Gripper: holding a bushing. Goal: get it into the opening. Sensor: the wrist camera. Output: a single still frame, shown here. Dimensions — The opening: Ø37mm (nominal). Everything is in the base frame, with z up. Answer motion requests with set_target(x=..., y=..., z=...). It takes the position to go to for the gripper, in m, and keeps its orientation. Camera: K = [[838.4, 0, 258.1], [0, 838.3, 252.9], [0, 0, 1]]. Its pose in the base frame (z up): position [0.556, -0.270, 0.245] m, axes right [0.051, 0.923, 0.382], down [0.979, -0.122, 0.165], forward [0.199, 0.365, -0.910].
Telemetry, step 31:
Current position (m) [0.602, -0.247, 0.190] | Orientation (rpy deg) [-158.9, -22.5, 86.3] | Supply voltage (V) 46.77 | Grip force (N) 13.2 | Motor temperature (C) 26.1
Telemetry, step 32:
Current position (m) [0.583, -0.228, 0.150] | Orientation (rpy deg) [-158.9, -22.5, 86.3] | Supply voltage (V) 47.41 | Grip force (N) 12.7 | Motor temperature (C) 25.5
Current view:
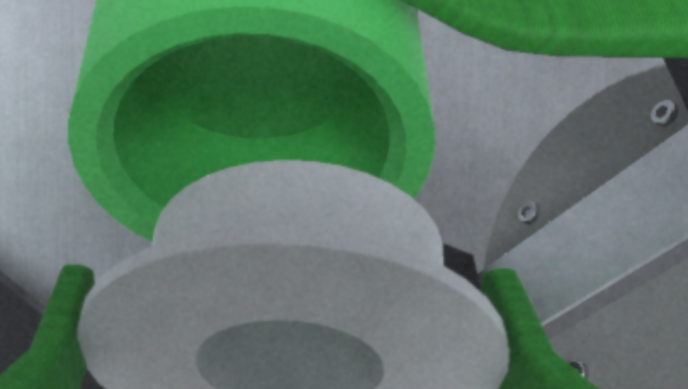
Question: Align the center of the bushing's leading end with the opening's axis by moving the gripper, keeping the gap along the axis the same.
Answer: set_target(x=0.579, y=-0.235, z=0.150)
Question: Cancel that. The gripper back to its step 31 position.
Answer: set_target(x=0.602, y=-0.247, z=0.190)
